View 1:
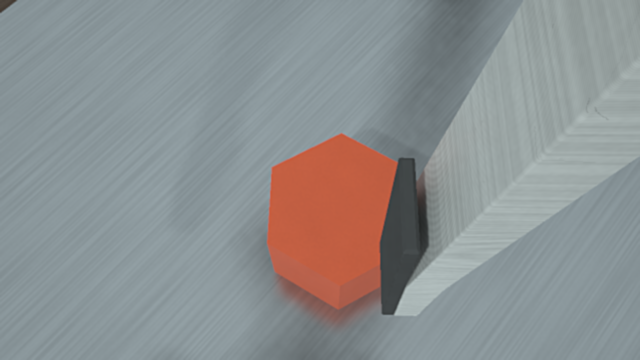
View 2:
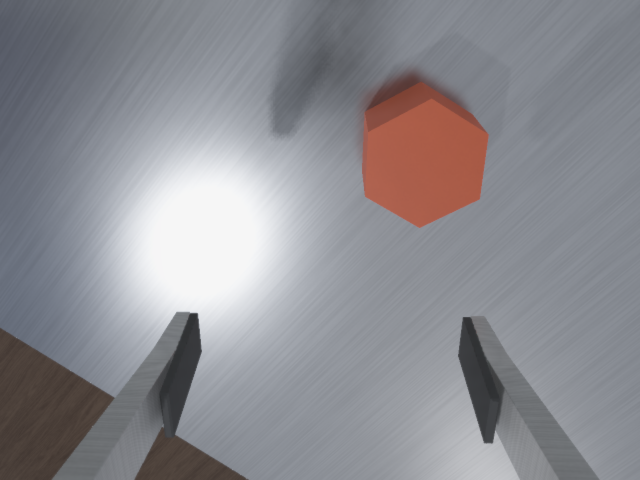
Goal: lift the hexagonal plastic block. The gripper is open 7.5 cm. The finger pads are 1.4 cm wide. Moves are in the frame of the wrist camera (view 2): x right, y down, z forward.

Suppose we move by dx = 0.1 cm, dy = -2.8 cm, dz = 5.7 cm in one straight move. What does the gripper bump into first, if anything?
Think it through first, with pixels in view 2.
Path of the gripper's tip: [329, 334] to [331, 238]
Height above the table: 7.6 cm to 1.2 cm
Nothing is in the way.
Answer: Nothing
